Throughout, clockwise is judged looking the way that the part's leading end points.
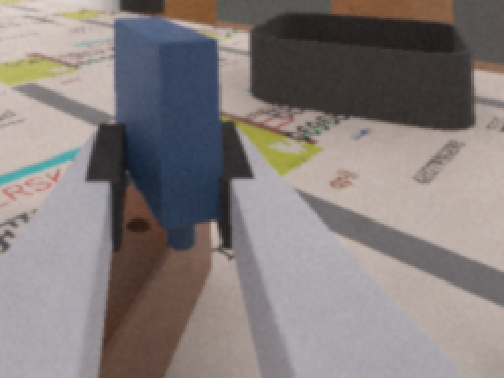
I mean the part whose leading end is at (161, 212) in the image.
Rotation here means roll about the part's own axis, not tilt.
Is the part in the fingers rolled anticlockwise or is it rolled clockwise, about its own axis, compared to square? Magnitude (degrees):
Anticlockwise, 16°

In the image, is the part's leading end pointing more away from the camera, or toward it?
Away
